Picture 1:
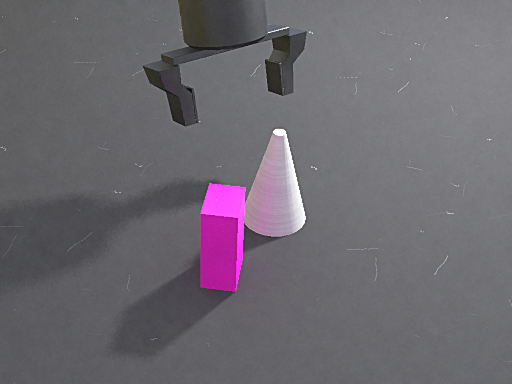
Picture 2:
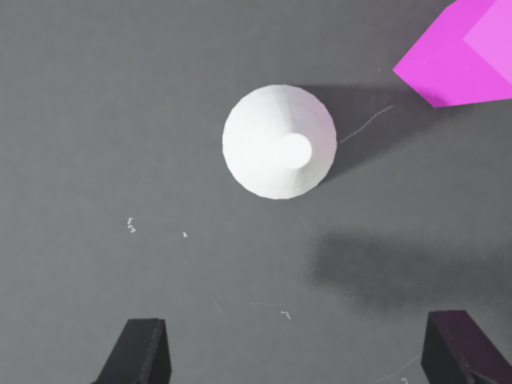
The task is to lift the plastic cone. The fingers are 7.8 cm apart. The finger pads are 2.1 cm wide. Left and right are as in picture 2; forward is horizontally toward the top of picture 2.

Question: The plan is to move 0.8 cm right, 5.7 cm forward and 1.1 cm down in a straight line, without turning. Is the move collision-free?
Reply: Yes.
